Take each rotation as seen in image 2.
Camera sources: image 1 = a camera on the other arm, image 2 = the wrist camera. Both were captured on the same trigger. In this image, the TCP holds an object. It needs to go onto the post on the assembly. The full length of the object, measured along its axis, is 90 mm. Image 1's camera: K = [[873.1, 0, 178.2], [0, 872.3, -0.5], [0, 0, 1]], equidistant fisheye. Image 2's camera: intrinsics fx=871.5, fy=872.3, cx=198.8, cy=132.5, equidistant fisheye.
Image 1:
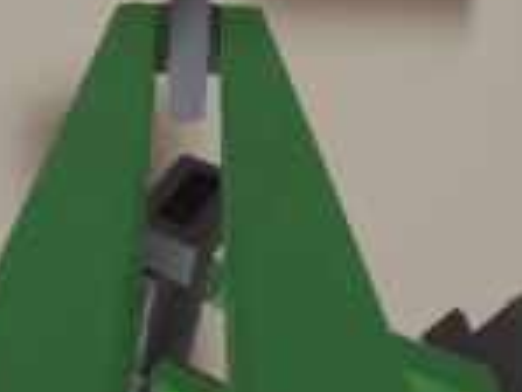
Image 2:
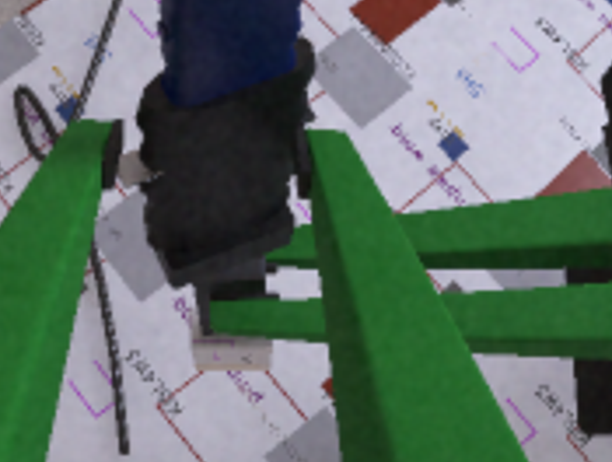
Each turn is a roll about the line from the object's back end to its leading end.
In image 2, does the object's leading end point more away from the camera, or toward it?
away
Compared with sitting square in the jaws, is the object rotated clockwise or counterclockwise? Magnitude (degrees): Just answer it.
counterclockwise, 26.0°
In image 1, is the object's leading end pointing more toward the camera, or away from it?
toward
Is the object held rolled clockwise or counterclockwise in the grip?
counterclockwise
